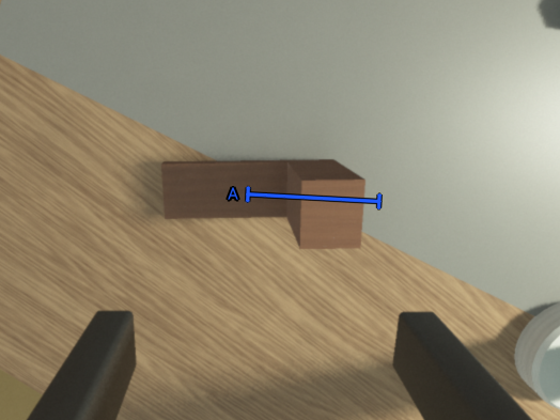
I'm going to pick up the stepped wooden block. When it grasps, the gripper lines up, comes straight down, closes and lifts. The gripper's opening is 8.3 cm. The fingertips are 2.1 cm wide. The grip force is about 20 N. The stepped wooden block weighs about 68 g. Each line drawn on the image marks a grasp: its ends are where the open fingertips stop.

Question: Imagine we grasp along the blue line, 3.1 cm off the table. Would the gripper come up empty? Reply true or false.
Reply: false
